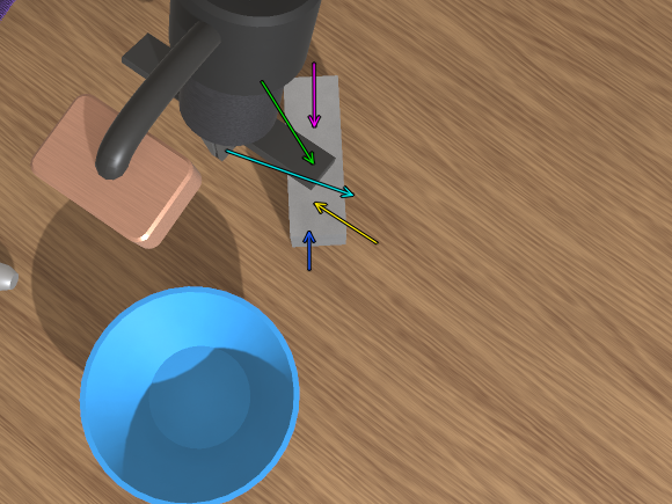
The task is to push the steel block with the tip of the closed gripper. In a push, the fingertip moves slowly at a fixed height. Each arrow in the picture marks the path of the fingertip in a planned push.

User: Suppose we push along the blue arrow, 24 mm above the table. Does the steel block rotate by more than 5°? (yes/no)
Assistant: no
